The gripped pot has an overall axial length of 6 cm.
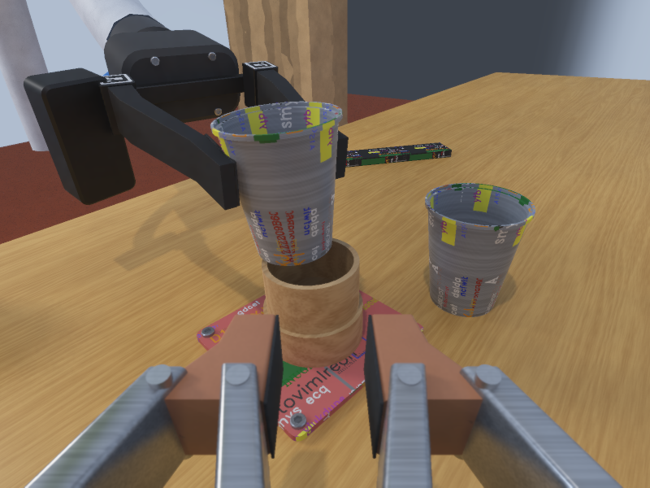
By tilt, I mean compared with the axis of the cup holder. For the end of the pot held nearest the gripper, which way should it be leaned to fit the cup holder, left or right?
right
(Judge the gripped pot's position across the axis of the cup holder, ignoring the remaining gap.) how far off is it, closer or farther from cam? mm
farther, 9.2 mm
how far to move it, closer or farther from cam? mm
closer, 9.2 mm
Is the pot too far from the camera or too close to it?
Too far from the camera, by 9.2 mm.
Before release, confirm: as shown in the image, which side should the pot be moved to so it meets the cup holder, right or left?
Right
